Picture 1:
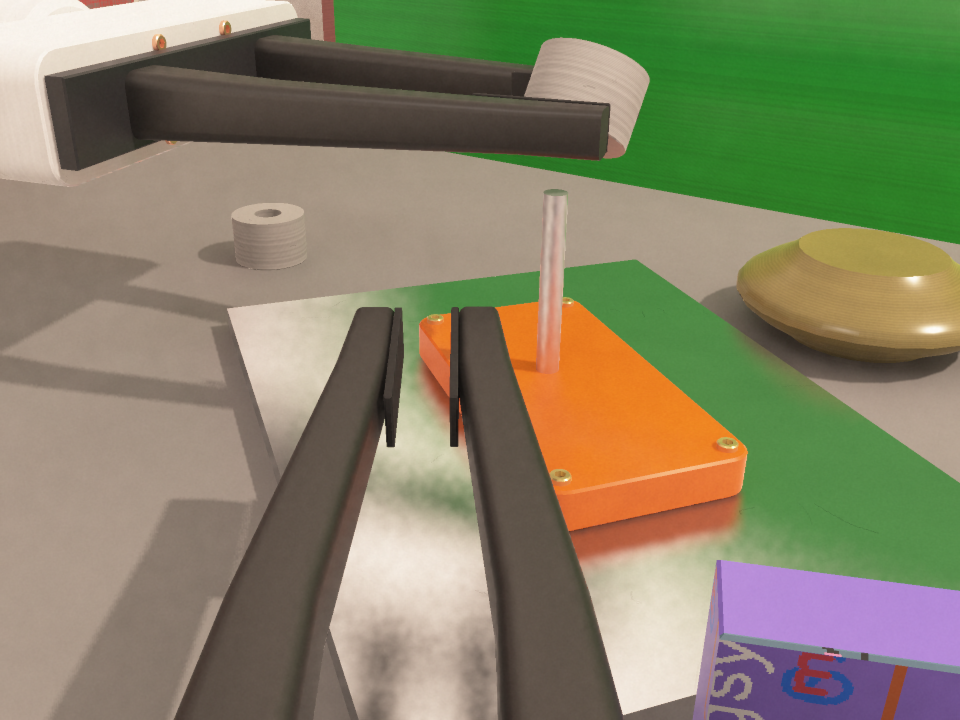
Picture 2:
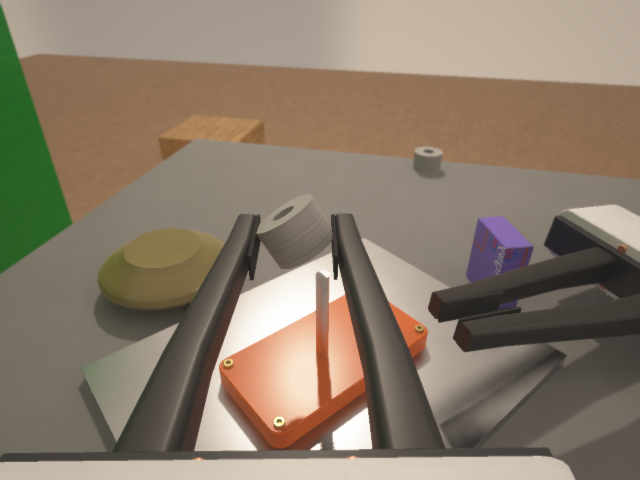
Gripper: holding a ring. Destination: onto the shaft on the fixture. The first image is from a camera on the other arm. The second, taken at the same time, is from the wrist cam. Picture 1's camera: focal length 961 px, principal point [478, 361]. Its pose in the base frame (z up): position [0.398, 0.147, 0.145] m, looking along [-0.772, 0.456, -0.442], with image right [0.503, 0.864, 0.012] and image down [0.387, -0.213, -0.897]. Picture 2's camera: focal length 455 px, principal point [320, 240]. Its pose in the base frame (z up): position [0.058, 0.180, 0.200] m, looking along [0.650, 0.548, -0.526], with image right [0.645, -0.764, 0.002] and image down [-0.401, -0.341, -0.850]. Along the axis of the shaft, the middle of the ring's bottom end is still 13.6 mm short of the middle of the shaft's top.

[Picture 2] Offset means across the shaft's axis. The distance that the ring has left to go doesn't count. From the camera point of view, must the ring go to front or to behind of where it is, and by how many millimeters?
To front, 1.4 mm
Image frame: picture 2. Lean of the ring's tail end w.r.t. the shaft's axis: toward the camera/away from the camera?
away
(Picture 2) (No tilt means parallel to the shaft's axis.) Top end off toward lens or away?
away
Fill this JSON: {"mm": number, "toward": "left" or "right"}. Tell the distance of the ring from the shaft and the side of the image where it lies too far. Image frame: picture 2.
{"mm": 7.3, "toward": "left"}
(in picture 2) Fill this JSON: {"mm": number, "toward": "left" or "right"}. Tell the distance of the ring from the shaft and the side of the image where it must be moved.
{"mm": 7.3, "toward": "right"}
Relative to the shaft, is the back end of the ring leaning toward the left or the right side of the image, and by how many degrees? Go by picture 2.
Toward the left side, 31 degrees
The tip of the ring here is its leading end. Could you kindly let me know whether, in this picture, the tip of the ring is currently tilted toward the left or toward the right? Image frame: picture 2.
The tip is tilted toward the right.
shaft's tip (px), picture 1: [555, 192]
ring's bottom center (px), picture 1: [570, 136]
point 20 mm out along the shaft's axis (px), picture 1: [559, 116]
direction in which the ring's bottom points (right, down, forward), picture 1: [-0.33, 0.95, -0.02]
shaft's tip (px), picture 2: [322, 274]
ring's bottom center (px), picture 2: [306, 248]
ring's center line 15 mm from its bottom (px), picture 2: [289, 222]
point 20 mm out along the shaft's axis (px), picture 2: [322, 238]
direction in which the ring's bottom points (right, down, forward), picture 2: [0.52, 0.80, 0.31]
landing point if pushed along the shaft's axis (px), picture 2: [307, 272]
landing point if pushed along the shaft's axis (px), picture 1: [567, 186]
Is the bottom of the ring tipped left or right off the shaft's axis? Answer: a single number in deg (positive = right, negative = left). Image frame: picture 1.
-16
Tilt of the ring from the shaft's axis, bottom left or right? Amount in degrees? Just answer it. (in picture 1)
left, 16°
